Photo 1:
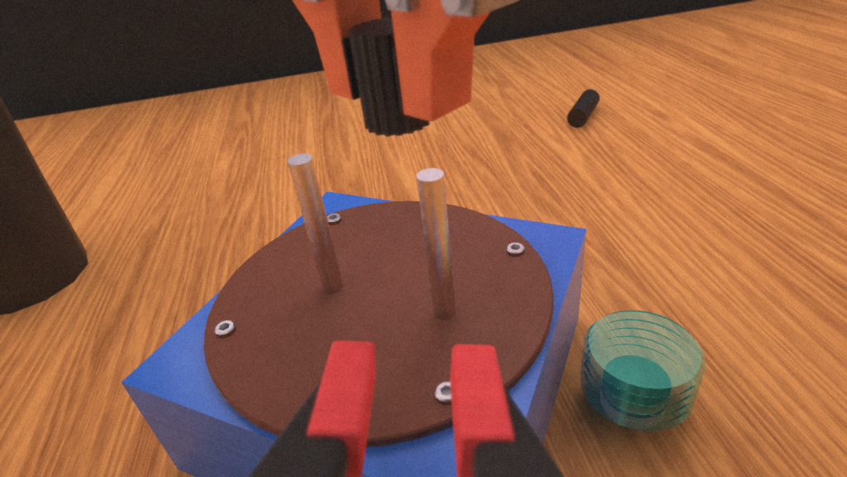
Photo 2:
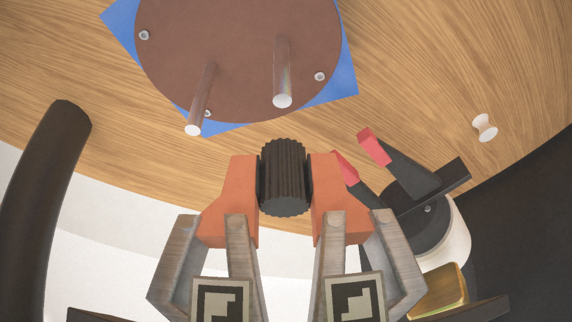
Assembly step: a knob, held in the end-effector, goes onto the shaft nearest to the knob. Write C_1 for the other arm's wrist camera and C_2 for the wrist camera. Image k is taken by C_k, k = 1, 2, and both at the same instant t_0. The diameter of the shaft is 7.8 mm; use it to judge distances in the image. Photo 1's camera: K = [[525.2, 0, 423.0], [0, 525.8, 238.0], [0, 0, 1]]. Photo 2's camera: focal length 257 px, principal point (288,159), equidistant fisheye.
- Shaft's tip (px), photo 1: (430,174)
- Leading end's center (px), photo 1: (398,122)
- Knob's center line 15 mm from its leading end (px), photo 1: (390,61)
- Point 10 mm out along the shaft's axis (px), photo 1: (426,141)
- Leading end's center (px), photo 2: (283,152)
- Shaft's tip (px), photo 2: (282,101)
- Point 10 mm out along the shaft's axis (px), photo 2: (282,118)
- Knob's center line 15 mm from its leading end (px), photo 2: (284,186)
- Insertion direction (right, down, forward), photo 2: [-0.03, -0.82, 0.58]
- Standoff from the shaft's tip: 18.9 mm
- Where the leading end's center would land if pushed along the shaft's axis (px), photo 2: (282,116)
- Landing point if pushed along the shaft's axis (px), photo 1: (407,187)
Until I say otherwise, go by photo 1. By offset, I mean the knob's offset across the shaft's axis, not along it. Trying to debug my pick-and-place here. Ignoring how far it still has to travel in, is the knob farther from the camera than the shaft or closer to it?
Closer
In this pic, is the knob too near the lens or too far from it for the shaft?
Too near
